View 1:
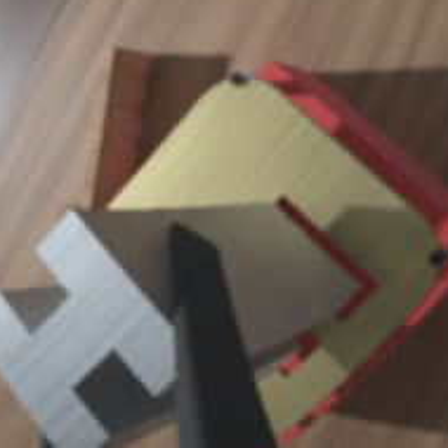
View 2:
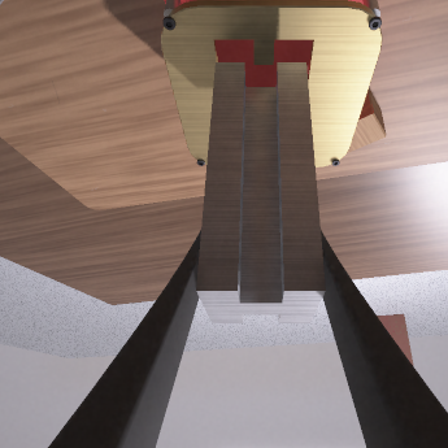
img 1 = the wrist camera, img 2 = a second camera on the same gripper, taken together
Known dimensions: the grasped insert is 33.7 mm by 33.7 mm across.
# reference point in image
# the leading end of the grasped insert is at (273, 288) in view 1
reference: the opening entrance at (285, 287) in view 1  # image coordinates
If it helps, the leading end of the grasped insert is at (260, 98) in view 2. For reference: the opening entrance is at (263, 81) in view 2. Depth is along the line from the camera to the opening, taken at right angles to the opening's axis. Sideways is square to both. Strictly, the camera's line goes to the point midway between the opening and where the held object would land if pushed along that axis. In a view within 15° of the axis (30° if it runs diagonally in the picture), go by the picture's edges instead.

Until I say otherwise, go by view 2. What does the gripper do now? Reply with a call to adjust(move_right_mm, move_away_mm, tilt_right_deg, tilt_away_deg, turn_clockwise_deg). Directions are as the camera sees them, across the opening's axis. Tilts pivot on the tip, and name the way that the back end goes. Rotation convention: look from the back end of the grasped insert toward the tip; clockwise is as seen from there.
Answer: adjust(1.1, -0.2, 0, 0, 0)
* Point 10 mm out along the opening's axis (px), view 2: (263, 98)
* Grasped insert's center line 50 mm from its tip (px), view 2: (261, 201)
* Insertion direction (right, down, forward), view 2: [0.00, -0.89, 0.45]
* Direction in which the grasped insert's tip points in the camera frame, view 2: [0.00, -0.89, 0.45]
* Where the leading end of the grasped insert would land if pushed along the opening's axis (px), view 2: (260, 82)
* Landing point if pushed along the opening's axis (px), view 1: (287, 284)
